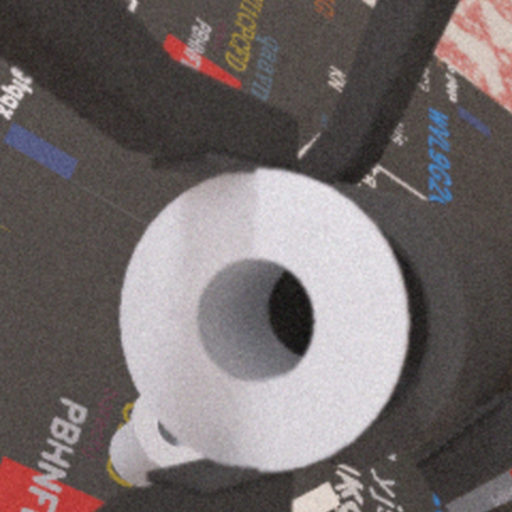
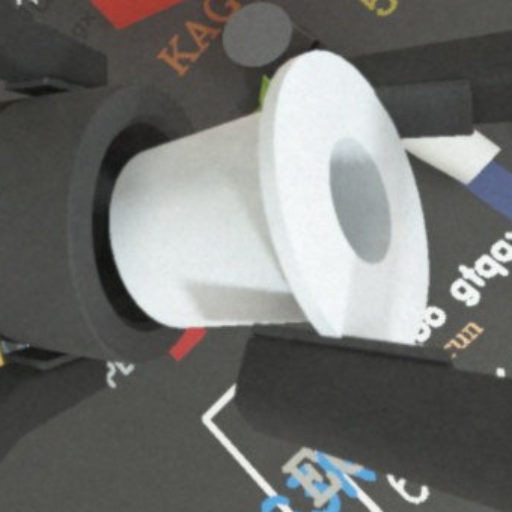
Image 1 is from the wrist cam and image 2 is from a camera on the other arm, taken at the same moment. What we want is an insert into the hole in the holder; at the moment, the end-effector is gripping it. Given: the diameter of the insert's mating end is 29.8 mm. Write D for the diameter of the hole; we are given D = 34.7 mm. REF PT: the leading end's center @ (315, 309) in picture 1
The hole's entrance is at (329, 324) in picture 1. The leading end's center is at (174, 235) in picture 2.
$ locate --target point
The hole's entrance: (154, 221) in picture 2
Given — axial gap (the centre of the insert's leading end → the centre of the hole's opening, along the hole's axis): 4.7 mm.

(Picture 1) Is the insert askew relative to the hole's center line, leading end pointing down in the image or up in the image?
up
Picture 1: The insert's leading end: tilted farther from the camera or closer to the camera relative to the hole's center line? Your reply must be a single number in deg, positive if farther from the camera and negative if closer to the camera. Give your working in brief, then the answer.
If it were straight, the insert would be seen about 31° from end-on
It's seen about 15° from end-on
Its tail end leans 31 - 15 = 16° closer to the camera, so its leading end points farther from the camera
=> +16
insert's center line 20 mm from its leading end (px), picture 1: (279, 315)
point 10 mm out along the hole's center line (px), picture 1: (299, 326)
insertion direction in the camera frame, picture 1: [0.59, 0.01, 0.81]
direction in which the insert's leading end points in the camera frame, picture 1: [0.35, -0.01, 0.94]
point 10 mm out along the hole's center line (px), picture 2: (207, 222)
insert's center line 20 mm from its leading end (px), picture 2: (282, 214)
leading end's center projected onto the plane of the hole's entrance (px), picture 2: (149, 234)
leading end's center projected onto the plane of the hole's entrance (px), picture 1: (328, 308)
